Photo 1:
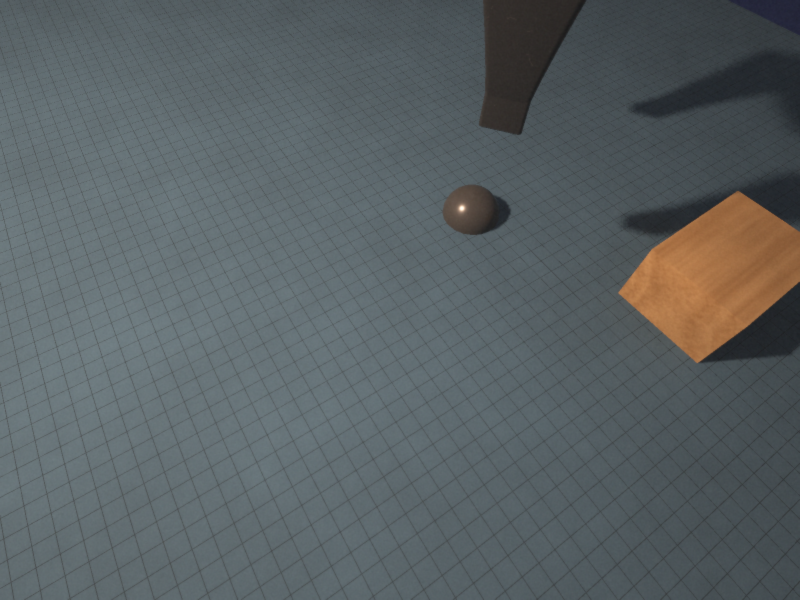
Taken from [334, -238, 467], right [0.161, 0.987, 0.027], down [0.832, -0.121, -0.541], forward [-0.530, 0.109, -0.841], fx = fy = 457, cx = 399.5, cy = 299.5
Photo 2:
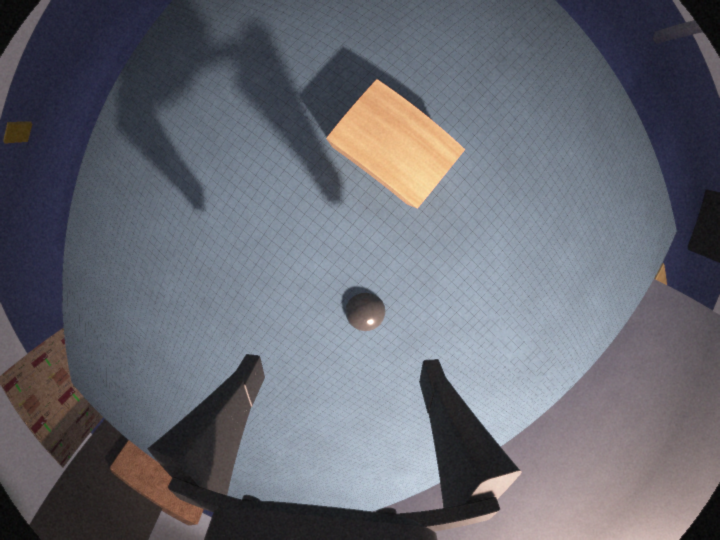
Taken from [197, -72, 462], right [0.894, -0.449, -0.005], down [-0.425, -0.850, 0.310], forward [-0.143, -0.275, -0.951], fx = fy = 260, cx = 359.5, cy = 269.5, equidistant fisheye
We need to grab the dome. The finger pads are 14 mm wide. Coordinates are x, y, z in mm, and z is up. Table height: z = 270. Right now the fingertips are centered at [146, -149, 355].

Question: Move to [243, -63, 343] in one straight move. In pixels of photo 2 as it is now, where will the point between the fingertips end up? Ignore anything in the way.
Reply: [441, 129]

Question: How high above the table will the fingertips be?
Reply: 73 mm

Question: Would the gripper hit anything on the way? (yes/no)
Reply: no

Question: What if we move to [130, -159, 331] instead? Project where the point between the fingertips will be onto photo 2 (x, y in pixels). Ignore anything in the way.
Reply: [328, 366]

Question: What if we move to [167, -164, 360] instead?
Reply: [389, 383]
